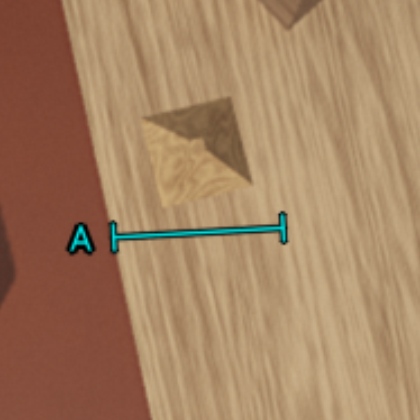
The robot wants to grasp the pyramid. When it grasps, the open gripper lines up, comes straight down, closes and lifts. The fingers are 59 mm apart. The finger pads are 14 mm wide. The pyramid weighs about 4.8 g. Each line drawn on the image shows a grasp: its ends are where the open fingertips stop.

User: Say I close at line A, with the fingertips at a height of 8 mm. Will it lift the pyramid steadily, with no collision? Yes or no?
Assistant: No
